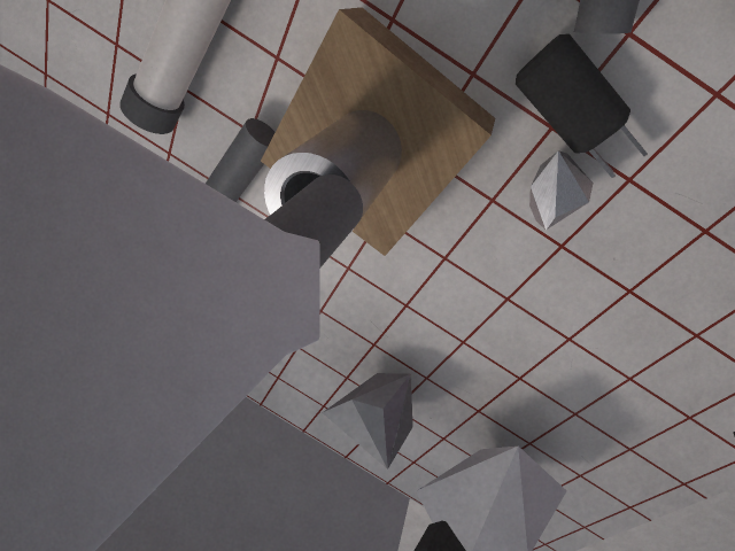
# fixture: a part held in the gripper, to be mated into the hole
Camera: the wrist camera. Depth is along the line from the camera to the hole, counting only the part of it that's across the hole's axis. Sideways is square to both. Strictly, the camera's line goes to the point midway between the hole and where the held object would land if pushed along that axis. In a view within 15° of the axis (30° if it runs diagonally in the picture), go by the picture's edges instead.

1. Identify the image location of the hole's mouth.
(310,202)
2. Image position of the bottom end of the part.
(334,203)
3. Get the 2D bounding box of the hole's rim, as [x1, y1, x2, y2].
[282, 173, 338, 229]
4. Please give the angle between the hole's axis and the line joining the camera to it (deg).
33°
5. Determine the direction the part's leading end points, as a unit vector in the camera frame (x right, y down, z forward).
[0.34, -0.51, 0.79]
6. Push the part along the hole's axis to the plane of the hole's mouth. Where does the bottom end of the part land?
(336,201)
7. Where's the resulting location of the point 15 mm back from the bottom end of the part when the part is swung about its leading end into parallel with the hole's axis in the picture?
(315,225)
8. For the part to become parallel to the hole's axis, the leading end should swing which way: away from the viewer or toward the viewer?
Away
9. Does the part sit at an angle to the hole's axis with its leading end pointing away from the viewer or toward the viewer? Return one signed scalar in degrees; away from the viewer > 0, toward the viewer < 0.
-2
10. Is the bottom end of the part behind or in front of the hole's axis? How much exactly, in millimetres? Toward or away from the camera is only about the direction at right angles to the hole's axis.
In front, 6.8 mm
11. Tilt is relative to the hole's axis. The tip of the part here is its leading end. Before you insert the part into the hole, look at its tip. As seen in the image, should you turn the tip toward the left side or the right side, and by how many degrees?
The left side, 2 degrees
